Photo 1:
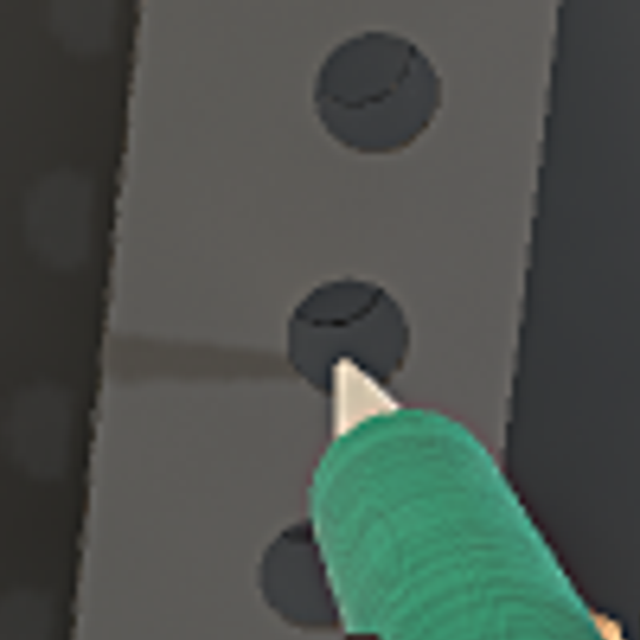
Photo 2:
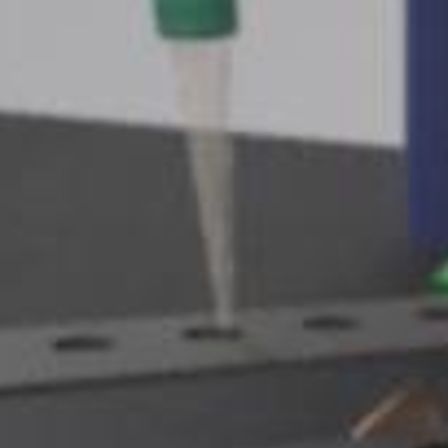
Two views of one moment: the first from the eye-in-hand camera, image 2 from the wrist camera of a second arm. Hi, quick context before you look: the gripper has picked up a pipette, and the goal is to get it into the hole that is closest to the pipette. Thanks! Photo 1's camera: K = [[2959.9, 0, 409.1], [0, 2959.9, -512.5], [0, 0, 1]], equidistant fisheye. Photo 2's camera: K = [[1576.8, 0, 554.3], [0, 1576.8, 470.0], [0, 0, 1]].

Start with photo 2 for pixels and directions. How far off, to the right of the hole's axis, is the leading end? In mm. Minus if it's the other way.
2.6

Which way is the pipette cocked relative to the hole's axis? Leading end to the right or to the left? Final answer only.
right

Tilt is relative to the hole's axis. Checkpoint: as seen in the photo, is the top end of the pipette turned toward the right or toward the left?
left

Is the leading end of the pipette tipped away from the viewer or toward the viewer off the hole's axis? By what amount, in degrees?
0°

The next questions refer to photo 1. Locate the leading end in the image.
[345, 370]

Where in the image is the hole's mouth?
[347, 339]

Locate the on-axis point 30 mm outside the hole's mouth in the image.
[373, 431]

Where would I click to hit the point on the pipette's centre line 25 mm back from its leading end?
[372, 430]

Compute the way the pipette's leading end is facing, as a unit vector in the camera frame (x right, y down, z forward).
[-0.11, 0.11, 0.99]

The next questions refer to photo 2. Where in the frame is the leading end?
[227, 329]

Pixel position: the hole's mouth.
[212, 333]

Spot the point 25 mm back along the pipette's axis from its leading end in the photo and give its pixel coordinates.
[213, 183]

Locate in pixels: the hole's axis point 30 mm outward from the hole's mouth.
[206, 156]

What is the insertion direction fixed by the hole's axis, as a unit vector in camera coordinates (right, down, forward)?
[-0.04, 0.95, 0.32]

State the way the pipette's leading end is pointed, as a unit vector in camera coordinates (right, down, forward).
[0.03, 0.94, 0.34]

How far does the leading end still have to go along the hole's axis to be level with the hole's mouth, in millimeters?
0.5 mm

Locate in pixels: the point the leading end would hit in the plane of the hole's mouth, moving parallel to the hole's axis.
[227, 332]

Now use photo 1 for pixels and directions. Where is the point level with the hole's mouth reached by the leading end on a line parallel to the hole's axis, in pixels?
[345, 369]
